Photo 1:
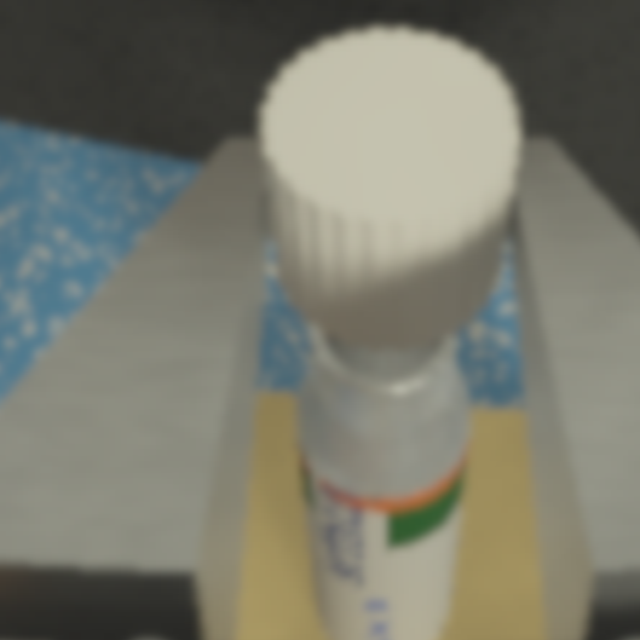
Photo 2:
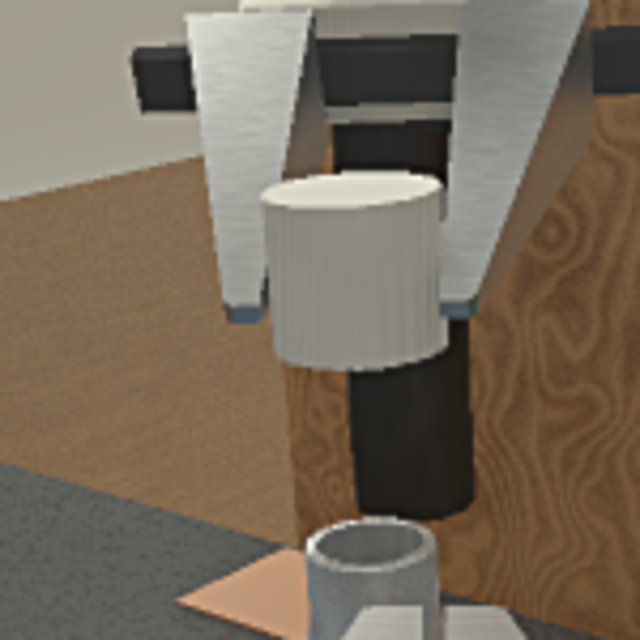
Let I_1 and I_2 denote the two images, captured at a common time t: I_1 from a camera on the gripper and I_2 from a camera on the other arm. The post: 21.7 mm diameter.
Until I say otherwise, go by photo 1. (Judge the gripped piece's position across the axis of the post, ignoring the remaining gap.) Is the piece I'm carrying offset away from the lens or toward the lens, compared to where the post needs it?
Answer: It's offset toward the lens.
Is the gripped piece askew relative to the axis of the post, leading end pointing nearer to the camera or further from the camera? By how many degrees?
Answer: 0°
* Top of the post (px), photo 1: (383, 327)
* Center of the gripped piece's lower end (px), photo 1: (388, 255)
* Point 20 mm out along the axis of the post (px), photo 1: (383, 246)
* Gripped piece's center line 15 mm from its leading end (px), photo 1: (389, 179)
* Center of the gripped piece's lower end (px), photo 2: (361, 344)
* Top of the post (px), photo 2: (370, 542)
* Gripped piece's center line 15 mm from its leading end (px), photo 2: (355, 253)
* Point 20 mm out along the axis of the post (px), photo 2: (362, 426)
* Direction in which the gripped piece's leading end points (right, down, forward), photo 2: [0.05, 0.93, 0.36]
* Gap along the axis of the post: 30.9 mm
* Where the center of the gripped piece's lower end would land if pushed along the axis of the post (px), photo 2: (373, 521)
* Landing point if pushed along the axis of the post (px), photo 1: (387, 381)
